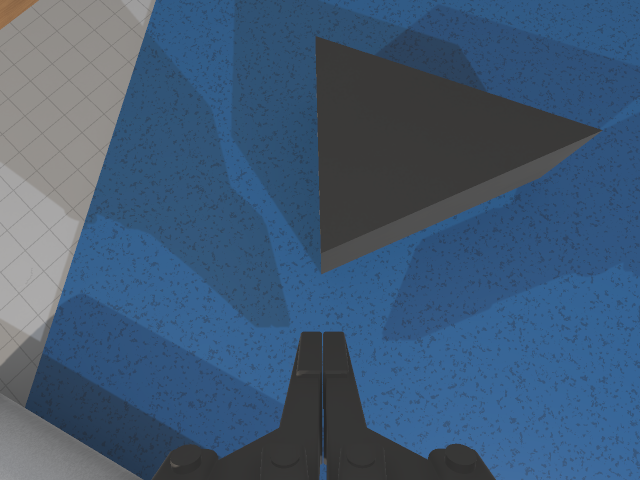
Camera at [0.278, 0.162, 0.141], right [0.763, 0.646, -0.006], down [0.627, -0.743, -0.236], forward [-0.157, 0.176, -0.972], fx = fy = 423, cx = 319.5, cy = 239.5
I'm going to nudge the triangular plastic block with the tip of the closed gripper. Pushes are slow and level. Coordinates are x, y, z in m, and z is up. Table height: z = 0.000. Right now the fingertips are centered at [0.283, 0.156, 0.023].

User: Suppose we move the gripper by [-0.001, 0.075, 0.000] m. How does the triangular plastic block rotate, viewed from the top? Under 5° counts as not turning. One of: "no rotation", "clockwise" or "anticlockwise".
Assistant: anticlockwise

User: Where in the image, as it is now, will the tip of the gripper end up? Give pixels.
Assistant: [484, 169]

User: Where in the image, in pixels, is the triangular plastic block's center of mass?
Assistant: [401, 161]

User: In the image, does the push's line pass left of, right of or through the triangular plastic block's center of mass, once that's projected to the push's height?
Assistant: Right of it

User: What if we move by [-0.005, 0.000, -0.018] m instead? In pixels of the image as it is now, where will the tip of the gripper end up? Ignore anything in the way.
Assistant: [309, 356]
